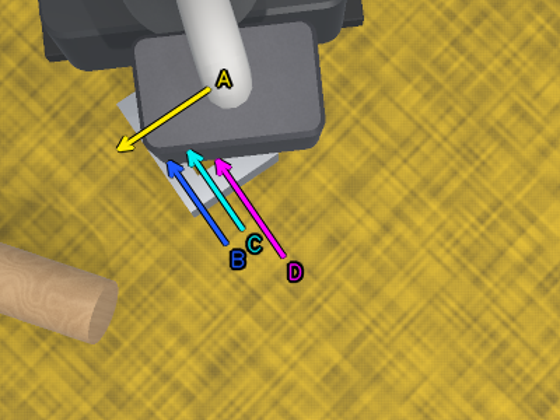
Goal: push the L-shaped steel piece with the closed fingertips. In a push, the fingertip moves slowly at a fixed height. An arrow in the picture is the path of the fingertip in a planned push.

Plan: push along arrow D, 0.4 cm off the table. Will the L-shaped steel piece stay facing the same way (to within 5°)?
No.
